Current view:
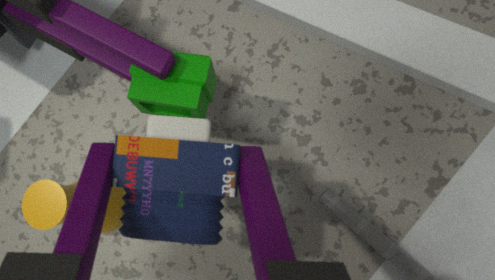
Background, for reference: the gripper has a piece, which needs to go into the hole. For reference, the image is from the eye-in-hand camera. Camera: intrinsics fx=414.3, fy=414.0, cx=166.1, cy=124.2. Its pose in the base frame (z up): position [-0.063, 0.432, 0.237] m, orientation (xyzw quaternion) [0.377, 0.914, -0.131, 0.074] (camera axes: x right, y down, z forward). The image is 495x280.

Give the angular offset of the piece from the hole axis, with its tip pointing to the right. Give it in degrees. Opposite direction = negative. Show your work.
Tip at x=179, y=120
30 mm back along its center line: x=173, y=198
If it were straight, that would be at x=161, y=196
The difference has a component of 11.8 px to the right
At about 2.68 px/mm, that's 11.8 / 2.68 = 4.4 mm
Its rear end leans asin(4.4 / 30) = 8° that way, so its tip points to the left
=> -8
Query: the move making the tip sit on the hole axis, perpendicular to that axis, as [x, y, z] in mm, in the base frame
[8.7, -9.5, -23.9]
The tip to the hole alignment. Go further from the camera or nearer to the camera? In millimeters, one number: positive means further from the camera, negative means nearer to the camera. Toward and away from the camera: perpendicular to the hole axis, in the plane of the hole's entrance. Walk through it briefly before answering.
Tip at x=179, y=120, hole at x=166, y=110
Gap along the axis ≈ 9.1 mm
Pushed straight in, it lands at x=184, y=98
Its miss has a component of 16.3 px nearer to the camera
Scale that way ≈ 0.62 px/mm
Offset = 16.3 / 0.62 = 26.3 mm
=> 26.3
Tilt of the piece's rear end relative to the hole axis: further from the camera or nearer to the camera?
further
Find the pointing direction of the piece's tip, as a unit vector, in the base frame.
[-0.75, -0.66, 0.02]
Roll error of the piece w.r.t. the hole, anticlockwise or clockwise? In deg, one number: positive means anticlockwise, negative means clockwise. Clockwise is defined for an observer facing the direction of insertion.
-12
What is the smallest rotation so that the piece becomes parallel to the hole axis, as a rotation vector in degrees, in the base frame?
[4, -4, -7]
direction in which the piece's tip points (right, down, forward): [0.08, -0.98, 0.15]
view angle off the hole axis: 76 deg
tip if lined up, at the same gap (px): x=162, y=130
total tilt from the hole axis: 9 deg
